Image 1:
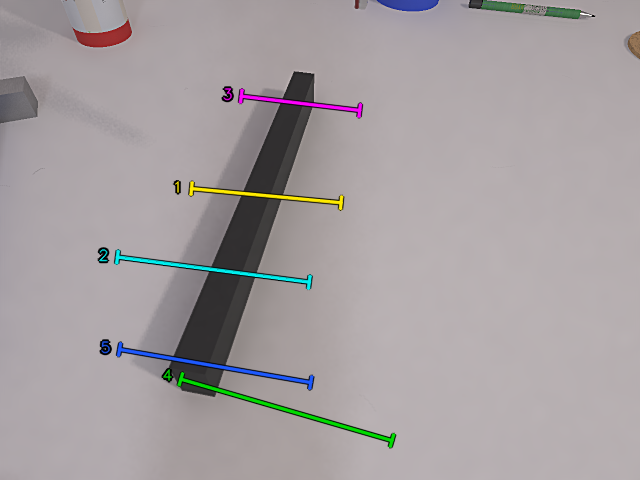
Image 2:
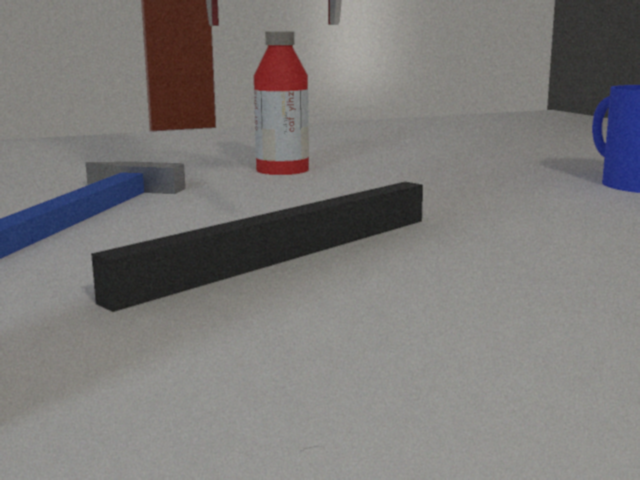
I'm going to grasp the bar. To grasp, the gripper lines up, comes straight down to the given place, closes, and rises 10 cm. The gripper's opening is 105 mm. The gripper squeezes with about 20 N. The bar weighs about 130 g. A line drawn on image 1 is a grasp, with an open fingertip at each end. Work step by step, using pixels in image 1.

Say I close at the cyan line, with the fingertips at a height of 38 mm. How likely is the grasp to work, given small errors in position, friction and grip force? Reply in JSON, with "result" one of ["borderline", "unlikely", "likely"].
Open fingertips: (117, 257) and (309, 282)
Way in: clear.
Between the pads: nothing. They close 8 mm short of it.
Answer: {"result": "unlikely"}
